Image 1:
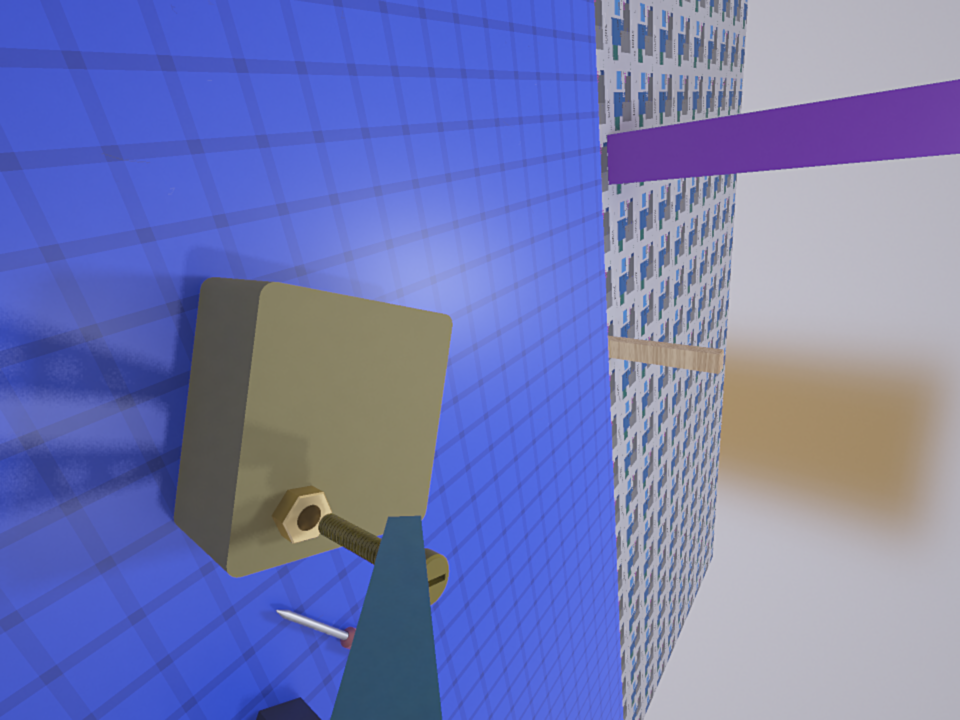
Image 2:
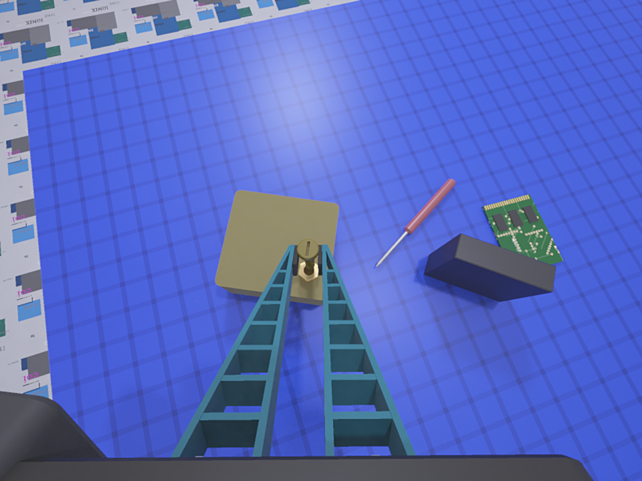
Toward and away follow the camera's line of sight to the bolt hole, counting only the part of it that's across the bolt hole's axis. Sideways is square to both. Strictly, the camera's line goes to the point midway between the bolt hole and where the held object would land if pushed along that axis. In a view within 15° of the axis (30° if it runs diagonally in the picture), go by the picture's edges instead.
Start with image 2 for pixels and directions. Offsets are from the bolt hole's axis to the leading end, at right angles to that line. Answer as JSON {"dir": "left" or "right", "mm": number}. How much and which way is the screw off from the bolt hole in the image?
{"dir": "right", "mm": 0.8}

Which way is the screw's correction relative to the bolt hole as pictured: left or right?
Left

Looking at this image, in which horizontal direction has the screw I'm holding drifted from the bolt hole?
To the right.

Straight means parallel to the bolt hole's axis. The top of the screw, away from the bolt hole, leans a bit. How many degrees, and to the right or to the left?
2° to the left

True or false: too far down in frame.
False
